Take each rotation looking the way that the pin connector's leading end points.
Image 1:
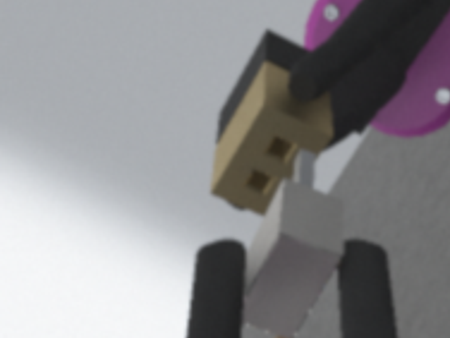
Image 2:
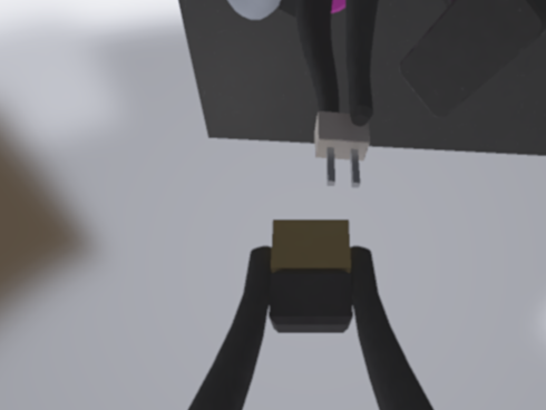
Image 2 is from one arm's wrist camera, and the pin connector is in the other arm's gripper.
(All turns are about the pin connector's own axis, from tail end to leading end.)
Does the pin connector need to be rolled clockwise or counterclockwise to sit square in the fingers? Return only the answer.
Counterclockwise

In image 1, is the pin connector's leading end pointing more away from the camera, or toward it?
Away

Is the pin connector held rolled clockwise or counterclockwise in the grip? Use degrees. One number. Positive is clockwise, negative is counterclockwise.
+23
